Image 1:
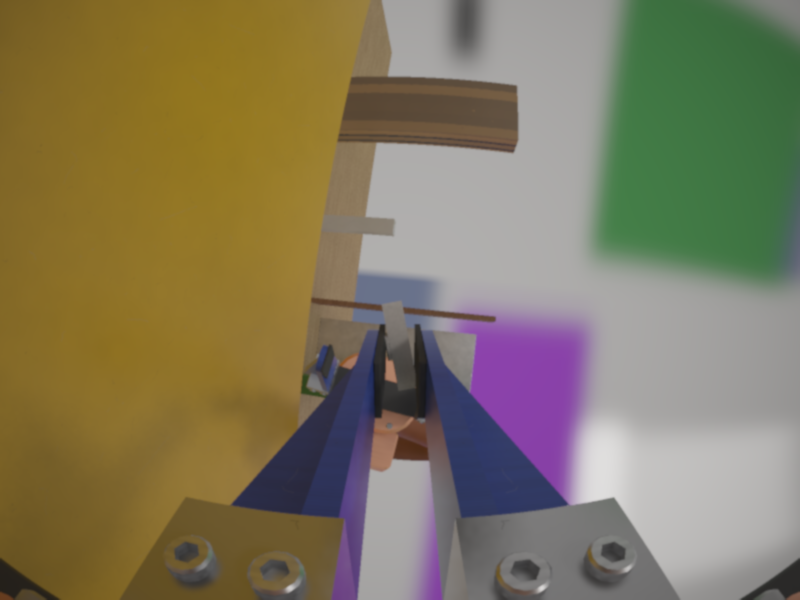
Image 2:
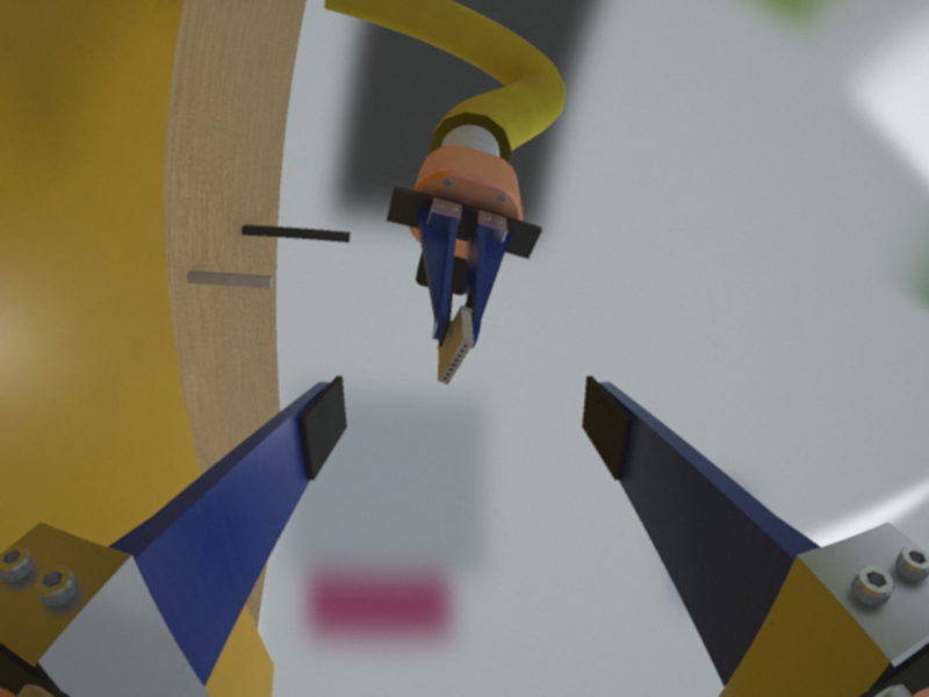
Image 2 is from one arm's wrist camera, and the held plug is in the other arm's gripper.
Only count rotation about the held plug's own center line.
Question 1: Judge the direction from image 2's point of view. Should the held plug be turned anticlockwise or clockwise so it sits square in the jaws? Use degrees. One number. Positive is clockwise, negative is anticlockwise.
-10.8
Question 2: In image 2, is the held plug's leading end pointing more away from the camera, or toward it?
Toward
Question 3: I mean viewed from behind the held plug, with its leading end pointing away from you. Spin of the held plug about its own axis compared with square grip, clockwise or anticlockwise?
Anticlockwise
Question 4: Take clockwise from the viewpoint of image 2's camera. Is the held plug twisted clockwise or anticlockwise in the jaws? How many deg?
10.8° clockwise
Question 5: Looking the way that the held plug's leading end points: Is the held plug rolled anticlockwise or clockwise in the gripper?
Anticlockwise
